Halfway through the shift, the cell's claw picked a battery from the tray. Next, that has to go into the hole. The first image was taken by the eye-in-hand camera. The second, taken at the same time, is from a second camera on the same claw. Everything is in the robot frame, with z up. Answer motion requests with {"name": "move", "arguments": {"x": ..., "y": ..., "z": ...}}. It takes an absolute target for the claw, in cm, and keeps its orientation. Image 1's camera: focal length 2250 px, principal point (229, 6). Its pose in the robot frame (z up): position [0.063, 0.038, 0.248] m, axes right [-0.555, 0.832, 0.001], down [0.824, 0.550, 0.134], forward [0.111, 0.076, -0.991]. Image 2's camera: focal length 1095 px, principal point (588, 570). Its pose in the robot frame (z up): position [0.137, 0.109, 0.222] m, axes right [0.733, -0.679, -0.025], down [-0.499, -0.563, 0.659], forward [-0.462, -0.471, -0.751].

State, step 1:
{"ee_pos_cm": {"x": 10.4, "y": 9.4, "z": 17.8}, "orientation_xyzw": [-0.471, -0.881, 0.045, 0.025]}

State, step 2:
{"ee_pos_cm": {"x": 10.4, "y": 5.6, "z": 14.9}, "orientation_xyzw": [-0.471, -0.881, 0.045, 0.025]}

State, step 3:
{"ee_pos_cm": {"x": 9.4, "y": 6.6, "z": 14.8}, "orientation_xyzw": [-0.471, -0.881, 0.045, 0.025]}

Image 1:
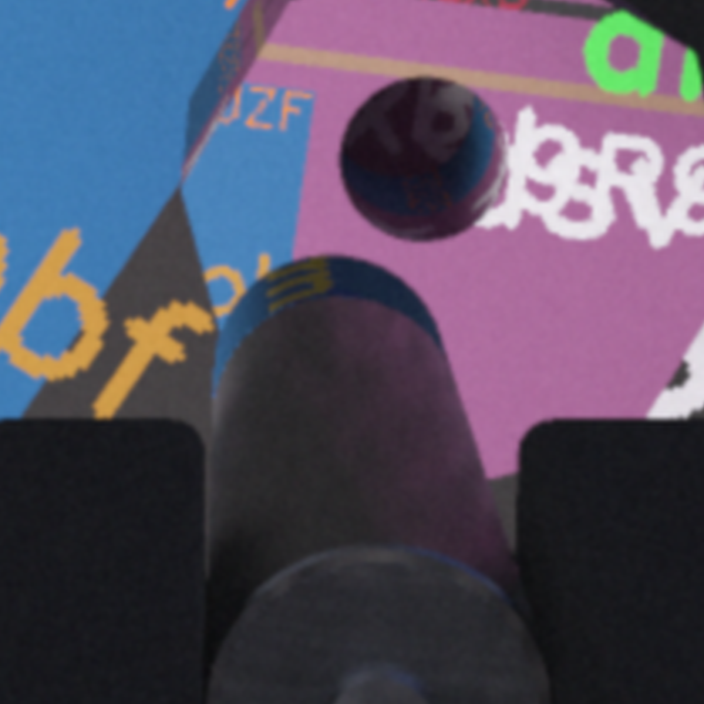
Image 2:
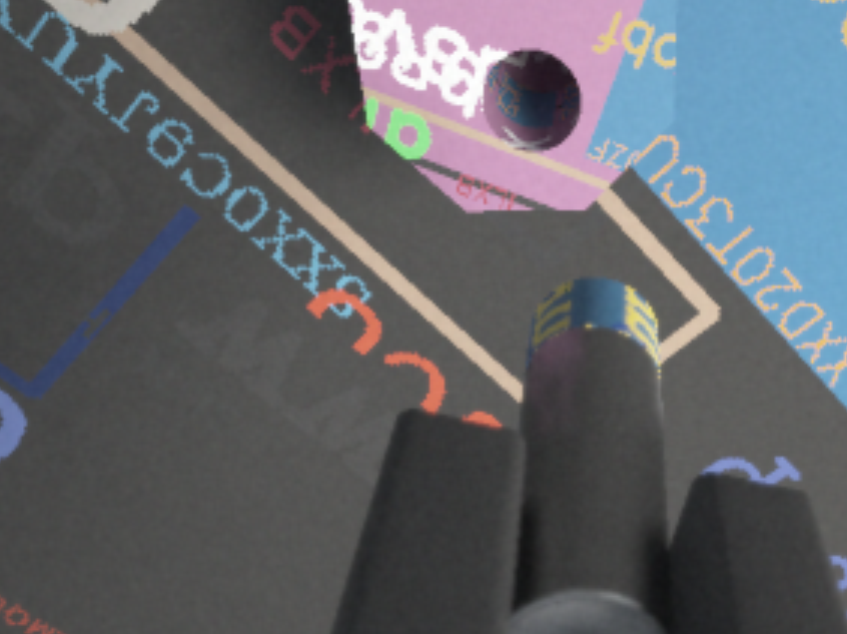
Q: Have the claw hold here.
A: {"name": "move", "arguments": {"x": 9.4, "y": 6.6, "z": 14.8}}

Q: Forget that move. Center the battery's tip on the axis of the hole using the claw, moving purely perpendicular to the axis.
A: {"name": "move", "arguments": {"x": 8.8, "y": 7.6, "z": 14.8}}

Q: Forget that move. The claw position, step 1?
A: {"x": 10.4, "y": 9.4, "z": 17.8}
